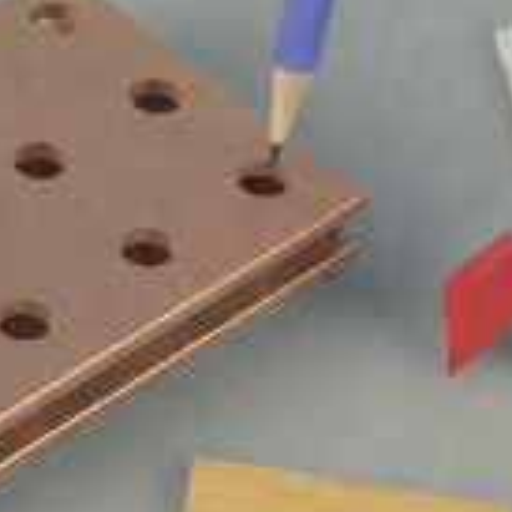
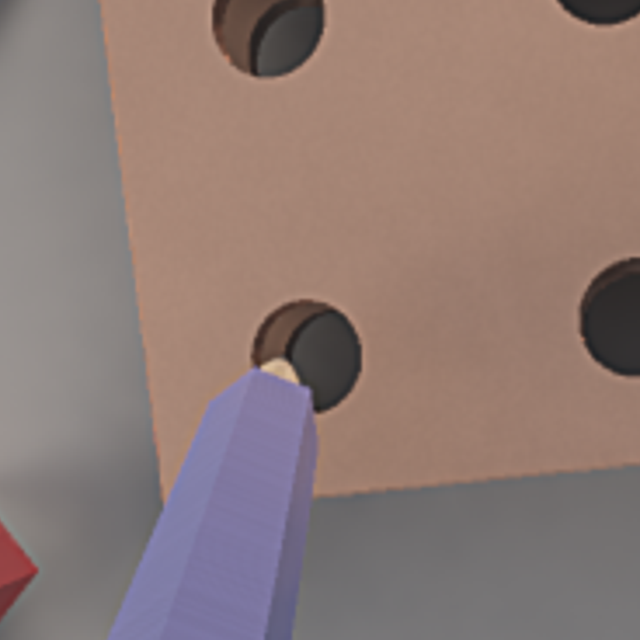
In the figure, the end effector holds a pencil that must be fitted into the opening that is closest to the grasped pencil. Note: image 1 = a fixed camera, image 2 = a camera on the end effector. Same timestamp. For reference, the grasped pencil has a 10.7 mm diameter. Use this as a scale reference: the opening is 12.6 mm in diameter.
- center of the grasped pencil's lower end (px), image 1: x=271, y=165
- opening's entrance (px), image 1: x=263, y=178
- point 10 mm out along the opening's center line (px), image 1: x=267, y=146
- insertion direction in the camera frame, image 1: [-0.04, 0.72, 0.69]
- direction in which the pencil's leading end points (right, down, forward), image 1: [-0.16, 0.88, 0.45]
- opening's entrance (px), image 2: x=306, y=357
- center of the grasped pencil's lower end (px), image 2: x=282, y=361
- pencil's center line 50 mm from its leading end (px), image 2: x=240, y=509
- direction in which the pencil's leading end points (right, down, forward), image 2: [0.00, -0.39, 0.92]
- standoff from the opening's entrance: 5 mm
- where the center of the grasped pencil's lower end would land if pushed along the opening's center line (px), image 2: x=292, y=362
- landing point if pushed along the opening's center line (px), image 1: x=269, y=181
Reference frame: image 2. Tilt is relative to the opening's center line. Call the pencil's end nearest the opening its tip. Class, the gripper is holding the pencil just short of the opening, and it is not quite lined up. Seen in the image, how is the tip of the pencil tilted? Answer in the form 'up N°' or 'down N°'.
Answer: up 14.8°
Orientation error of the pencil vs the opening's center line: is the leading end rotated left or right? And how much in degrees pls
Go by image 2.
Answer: left, 9.2 degrees
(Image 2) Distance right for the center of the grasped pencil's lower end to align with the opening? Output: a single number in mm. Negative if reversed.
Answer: 2
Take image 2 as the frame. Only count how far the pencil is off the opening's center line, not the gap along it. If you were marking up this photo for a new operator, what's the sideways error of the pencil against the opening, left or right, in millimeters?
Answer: Left, 2 mm
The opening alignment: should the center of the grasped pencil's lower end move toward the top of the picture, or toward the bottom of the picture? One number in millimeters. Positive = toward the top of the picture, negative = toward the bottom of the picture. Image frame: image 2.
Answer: 1
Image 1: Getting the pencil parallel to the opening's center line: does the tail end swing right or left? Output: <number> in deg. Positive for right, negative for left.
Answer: -4.4
